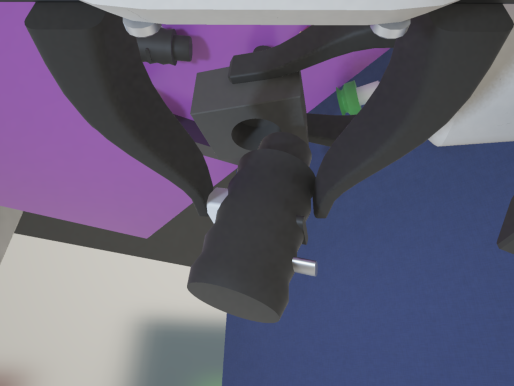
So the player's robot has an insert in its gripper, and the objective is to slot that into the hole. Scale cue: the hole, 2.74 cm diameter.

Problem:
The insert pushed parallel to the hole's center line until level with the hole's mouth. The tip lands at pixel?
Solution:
(285, 129)
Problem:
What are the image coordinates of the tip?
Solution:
(285, 151)
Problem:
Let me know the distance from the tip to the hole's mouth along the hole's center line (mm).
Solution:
14 mm
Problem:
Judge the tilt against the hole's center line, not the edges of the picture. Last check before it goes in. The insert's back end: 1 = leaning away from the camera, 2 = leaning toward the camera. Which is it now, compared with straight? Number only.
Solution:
2
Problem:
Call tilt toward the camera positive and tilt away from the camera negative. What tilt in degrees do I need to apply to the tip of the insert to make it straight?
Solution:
+8°
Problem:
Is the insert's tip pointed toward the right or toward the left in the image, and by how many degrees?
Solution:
Toward the right, 16°
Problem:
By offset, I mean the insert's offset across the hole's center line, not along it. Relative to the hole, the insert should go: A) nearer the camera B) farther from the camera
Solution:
B
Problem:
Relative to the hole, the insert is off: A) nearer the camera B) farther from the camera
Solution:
A
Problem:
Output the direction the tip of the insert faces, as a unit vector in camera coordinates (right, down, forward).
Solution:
[0.30, -0.78, 0.55]
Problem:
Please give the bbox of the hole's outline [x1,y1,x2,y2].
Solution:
[231, 118, 282, 151]
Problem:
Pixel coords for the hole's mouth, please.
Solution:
(256, 136)
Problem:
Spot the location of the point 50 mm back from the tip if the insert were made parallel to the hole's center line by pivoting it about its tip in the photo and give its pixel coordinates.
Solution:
(288, 249)
